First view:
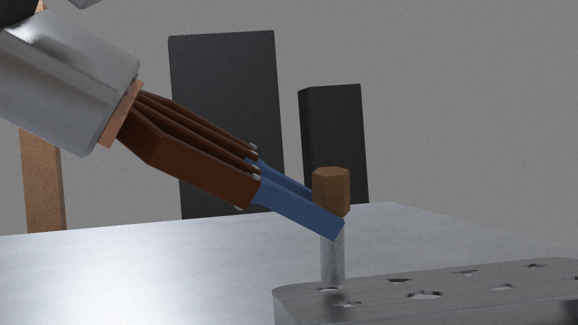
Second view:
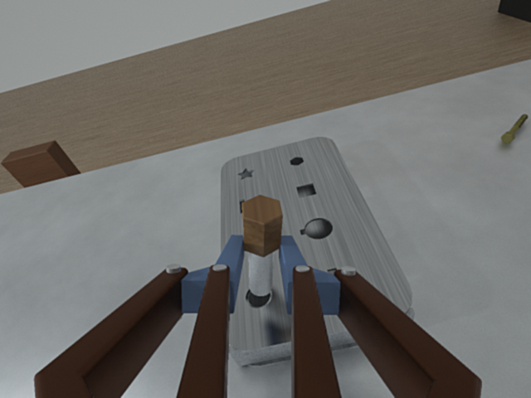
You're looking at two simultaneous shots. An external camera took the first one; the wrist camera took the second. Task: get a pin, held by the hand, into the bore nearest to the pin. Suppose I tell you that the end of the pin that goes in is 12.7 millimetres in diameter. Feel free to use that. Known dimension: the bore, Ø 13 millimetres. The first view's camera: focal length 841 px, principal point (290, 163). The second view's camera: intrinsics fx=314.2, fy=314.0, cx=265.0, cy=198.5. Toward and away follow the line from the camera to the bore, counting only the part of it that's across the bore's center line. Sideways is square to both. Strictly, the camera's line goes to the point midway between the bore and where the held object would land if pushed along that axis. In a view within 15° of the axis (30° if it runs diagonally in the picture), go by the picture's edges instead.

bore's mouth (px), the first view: (327, 288)
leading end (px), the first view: (333, 282)
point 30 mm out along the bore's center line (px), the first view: (323, 231)
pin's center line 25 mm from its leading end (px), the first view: (332, 237)
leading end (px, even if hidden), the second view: (260, 287)
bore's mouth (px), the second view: (258, 295)
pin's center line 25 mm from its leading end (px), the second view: (261, 259)
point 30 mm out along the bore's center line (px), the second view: (244, 264)
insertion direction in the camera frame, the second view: [0.22, 0.72, 0.66]
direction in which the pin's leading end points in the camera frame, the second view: [-0.02, 0.76, 0.65]
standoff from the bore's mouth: 0.30 cm
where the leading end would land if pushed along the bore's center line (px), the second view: (261, 290)
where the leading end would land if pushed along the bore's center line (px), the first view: (333, 288)
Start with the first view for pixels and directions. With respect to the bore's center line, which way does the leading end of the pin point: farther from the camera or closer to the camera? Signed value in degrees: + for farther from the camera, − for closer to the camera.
14
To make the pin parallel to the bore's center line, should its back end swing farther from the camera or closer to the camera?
farther
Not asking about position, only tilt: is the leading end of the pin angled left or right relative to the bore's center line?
left
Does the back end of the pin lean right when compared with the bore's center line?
yes
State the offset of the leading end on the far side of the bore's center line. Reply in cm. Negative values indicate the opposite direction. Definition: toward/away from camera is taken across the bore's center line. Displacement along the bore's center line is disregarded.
-0.16
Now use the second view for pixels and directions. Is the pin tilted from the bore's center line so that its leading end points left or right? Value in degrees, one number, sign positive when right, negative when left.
-13
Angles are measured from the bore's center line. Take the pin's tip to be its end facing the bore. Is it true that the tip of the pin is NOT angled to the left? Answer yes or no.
no
